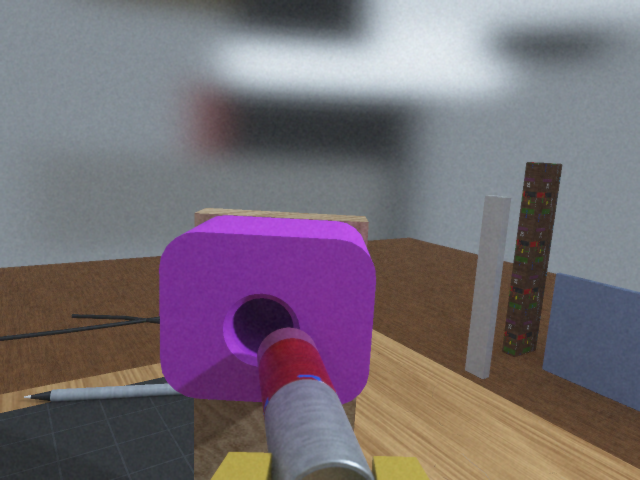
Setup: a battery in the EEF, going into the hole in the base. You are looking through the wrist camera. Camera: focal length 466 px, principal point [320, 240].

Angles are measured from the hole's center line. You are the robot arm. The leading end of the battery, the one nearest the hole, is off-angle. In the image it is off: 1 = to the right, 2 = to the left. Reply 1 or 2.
2
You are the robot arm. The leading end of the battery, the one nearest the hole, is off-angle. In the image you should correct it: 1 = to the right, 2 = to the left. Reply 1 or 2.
1
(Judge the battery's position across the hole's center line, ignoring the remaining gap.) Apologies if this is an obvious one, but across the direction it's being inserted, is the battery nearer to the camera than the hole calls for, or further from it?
further
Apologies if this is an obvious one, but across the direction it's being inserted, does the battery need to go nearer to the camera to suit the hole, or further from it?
nearer
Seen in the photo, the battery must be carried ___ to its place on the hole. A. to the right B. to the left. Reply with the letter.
B
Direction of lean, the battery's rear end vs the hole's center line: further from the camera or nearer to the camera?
nearer
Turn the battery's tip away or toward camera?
toward
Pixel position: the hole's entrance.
[261, 330]
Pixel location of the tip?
[287, 355]
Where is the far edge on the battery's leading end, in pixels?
[279, 383]
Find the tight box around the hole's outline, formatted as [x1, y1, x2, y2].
[229, 300, 293, 360]
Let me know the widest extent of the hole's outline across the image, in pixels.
64 px
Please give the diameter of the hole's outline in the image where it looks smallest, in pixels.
60 px
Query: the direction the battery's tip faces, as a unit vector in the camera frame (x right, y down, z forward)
[-0.18, -0.17, 0.97]
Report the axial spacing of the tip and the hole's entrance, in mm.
2.5 mm
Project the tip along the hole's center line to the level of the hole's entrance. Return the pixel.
[288, 351]
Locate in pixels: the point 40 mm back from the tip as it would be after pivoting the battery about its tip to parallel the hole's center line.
[264, 466]
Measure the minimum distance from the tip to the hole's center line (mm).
8.2 mm
